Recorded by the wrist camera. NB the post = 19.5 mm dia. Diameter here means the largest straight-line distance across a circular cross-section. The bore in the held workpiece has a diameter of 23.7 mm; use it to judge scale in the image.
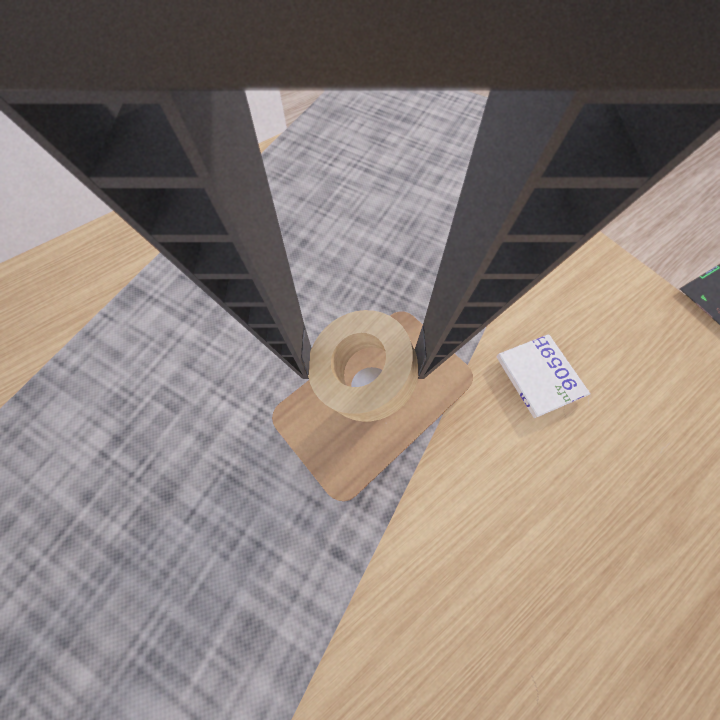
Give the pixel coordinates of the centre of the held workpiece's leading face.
(368, 371)
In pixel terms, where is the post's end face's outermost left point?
(351, 384)
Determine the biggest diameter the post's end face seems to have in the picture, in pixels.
42 px
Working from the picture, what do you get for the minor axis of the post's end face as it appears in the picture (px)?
39 px
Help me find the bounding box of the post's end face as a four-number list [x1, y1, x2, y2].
[351, 367, 392, 406]
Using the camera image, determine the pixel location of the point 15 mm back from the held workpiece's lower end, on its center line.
(358, 360)
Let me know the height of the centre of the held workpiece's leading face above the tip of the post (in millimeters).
8 mm
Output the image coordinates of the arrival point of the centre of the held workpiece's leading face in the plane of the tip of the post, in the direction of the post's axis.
(368, 378)
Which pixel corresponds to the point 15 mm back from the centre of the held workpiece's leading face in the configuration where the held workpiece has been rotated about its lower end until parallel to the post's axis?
(369, 358)
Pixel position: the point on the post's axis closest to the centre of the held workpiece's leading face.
(372, 380)
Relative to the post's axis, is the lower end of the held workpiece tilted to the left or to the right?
right
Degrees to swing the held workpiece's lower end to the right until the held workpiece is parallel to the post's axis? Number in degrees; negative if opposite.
-18
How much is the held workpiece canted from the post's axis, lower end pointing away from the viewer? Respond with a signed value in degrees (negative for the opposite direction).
4
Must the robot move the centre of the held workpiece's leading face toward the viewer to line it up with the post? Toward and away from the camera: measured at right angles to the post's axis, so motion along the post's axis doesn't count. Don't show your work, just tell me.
yes
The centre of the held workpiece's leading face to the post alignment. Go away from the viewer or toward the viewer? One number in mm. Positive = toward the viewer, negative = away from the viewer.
4
